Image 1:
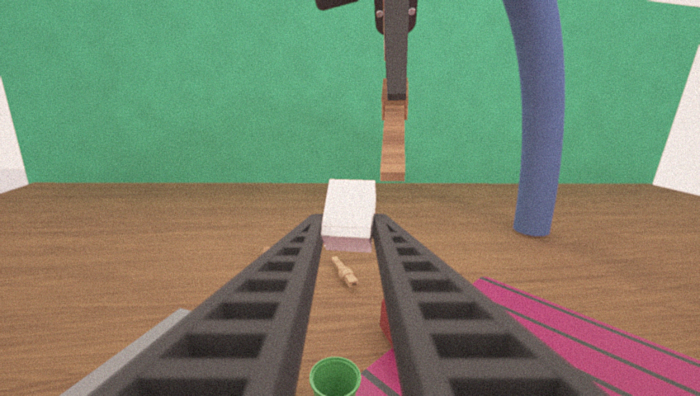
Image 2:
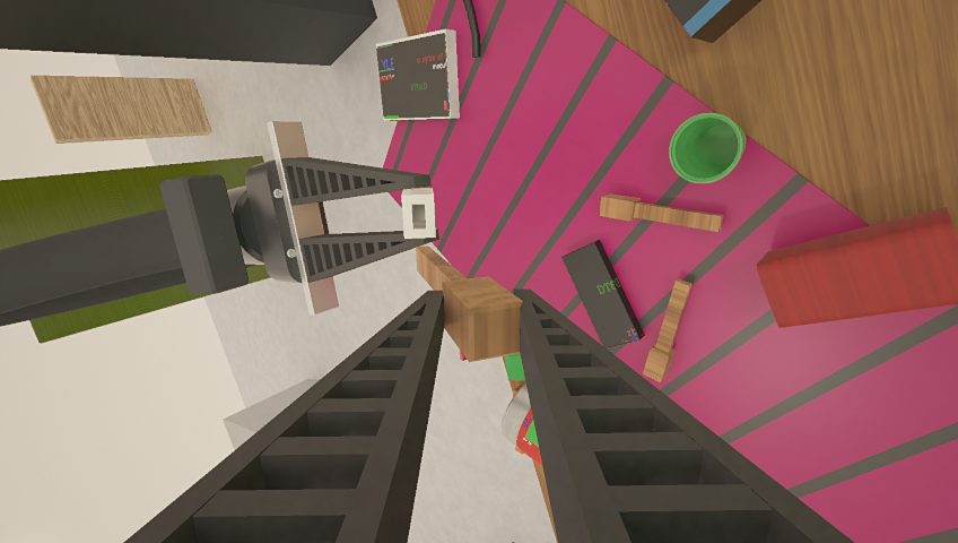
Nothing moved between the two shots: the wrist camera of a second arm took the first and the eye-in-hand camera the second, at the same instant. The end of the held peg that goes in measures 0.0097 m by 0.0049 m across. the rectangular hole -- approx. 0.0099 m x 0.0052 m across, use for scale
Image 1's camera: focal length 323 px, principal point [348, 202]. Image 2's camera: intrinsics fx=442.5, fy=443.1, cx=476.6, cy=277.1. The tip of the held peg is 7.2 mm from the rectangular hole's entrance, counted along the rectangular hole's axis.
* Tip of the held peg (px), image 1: [392, 176]
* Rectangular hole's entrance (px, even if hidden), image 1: [353, 189]
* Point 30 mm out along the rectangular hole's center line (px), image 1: [360, 133]
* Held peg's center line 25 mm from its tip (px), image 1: [393, 141]
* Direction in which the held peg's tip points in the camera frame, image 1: [-0.12, 0.71, -0.70]
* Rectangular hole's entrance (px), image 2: [418, 216]
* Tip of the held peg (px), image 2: [422, 258]
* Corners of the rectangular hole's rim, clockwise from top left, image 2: [411, 204], [424, 203], [426, 228], [413, 229]
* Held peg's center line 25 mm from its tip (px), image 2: [439, 274]
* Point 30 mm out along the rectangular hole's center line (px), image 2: [418, 231]
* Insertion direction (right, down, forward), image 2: [-0.12, -0.30, 0.95]
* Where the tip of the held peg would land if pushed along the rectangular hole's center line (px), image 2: [422, 253]
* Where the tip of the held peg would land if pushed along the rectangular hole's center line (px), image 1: [391, 191]
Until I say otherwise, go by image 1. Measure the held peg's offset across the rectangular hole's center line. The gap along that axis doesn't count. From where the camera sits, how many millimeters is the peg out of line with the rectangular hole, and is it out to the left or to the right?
15 mm, to the right
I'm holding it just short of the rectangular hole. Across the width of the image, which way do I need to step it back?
To the left.
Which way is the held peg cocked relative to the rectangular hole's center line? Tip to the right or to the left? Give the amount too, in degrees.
0 degrees
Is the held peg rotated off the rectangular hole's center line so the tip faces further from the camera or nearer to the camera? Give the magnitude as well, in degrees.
13 degrees nearer
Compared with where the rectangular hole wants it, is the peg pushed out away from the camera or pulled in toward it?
Pulled in
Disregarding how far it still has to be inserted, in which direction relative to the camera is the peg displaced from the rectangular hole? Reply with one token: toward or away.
toward
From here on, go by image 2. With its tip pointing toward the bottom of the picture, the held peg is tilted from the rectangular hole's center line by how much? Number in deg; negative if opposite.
1
